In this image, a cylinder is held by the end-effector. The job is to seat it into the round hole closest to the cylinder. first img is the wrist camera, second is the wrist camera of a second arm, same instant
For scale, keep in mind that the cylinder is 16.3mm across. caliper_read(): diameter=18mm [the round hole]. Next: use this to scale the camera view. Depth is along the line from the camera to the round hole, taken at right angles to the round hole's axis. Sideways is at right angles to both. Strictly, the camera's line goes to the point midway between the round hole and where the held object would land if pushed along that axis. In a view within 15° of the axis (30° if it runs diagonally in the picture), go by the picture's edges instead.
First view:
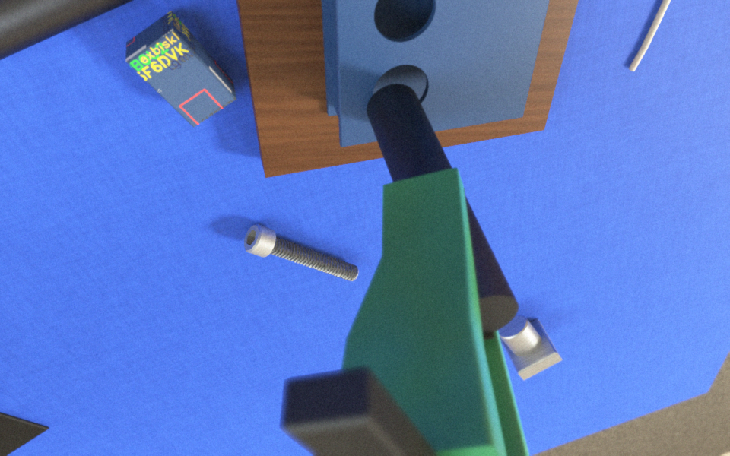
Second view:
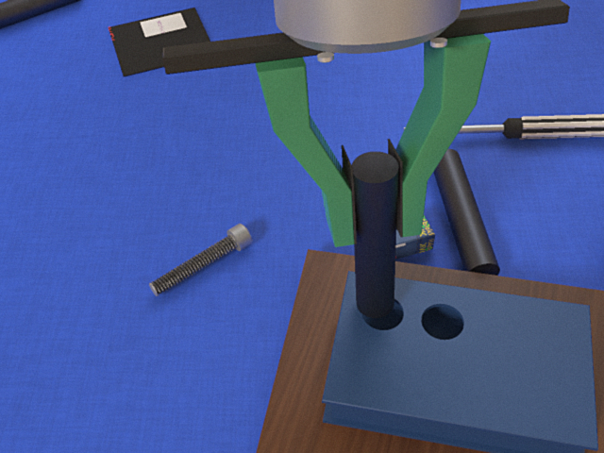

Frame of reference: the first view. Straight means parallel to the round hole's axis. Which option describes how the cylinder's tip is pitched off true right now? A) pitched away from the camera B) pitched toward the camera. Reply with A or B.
B

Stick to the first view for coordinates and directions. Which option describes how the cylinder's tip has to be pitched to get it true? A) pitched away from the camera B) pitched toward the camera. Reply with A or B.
A

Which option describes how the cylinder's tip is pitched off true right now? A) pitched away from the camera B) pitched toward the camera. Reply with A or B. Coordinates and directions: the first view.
B

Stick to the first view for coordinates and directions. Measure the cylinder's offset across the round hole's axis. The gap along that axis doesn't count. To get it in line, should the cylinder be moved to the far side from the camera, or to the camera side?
To the camera side, 2.0 mm.

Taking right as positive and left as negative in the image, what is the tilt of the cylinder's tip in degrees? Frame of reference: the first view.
3°

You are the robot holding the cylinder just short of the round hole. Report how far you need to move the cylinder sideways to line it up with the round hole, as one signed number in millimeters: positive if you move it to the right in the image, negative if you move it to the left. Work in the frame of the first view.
+4.6 mm

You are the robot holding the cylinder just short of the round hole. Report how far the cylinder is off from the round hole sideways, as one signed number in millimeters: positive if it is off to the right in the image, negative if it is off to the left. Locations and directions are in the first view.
-4.6 mm

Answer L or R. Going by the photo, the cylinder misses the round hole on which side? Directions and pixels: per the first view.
L
